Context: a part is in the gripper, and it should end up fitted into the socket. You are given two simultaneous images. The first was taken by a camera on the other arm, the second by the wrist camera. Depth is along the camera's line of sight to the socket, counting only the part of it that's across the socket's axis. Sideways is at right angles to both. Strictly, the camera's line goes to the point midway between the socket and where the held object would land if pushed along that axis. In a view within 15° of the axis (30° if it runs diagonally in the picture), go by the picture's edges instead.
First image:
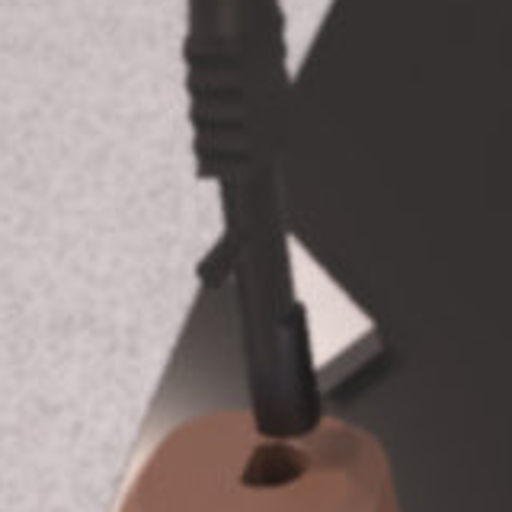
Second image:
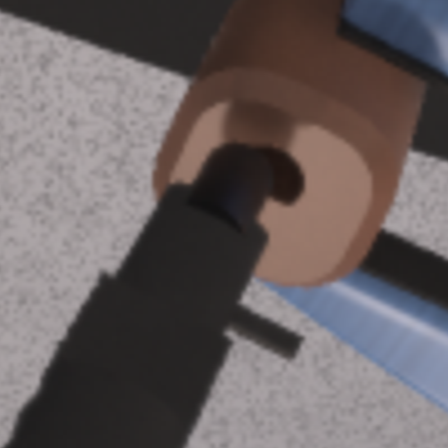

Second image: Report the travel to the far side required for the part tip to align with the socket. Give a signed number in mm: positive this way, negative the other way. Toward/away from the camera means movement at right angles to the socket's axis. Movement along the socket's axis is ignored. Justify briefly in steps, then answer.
The second image: leading end at (240, 171), socket at (267, 177)
The first image: leading end at (286, 420), socket at (270, 463)
Let g be the gap along the axis, d the offset away from the second image's camera, and s the offset to the right in the second image
s ≈ -2.3 mm
In the second image it looks 0.5 mm out along the axis: 0.59 g + 0.81 d + 0.01 s = 0.5
In the first image it looks 2.1 mm across the axis (right is positive): -0.94 d - 0.35 s = 2.1
Solving: g = 2.8 mm, d = -1.4 mm
So: +1.4

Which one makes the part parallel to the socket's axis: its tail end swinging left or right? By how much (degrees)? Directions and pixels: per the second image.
3° right

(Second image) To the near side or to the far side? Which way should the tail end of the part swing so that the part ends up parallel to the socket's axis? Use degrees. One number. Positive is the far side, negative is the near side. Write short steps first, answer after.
Leading end at (240, 171)
30 mm back along its center line: (128, 383)
If it were straight, that would be at (144, 399)
The difference has a component of 7.8 px to the near side
At about 9.82 px/mm, that's 7.8 / 9.82 = 0.8 mm
Its tail end leans asin(0.8 / 30) = 2° that way, so its leading end points to the far side
So: +2
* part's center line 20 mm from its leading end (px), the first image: (251, 190)
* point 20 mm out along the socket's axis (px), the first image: (222, 242)
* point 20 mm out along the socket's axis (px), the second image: (211, 317)
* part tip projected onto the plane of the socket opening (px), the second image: (247, 154)
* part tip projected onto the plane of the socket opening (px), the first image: (292, 448)

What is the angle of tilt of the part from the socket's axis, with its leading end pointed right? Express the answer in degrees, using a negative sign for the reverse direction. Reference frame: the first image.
-2
